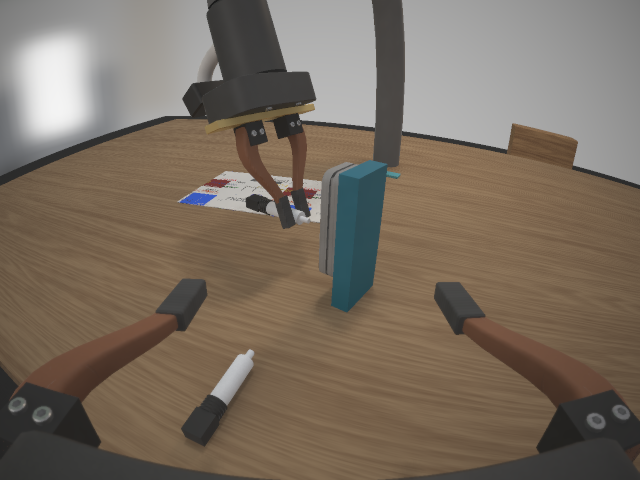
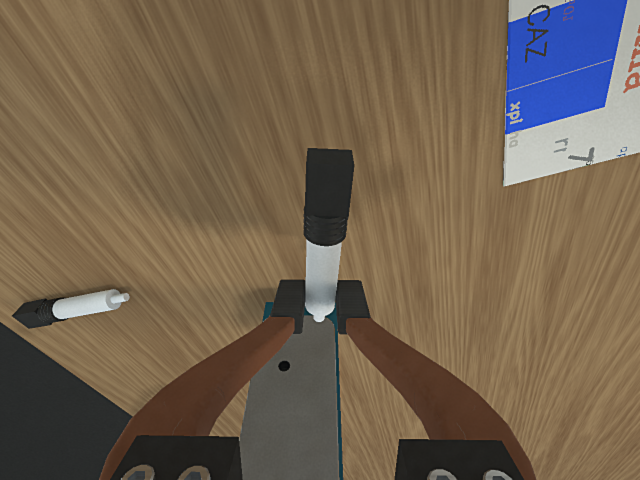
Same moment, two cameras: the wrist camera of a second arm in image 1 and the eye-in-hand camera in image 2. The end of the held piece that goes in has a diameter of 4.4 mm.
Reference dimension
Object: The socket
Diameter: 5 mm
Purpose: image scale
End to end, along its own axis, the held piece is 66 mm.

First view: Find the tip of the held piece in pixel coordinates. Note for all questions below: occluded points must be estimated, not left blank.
(308, 221)
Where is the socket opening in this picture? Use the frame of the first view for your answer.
(330, 235)
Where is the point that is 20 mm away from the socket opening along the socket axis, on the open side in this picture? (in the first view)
(307, 227)
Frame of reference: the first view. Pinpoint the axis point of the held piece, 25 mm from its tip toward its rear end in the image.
(284, 212)
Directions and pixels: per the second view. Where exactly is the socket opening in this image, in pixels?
(284, 365)
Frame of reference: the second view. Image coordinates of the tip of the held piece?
(319, 317)
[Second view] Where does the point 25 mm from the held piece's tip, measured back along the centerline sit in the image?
(322, 270)
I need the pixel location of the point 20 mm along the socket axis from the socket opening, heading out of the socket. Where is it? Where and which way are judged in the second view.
(281, 338)
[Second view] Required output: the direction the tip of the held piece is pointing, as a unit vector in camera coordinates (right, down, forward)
[-0.04, 0.78, 0.63]
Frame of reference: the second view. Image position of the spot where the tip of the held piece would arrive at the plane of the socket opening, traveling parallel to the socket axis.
(318, 359)
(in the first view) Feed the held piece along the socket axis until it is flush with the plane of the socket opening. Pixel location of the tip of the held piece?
(340, 231)
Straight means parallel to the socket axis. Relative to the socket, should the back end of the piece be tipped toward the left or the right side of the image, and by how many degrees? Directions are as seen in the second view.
Toward the left side, 2.2 degrees
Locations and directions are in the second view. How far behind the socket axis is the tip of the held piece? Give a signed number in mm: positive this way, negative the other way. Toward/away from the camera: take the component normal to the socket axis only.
1.9
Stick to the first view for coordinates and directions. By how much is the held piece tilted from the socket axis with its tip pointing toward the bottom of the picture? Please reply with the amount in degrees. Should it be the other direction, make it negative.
1.1
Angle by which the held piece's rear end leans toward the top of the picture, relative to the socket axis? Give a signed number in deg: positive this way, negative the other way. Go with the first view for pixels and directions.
1.1
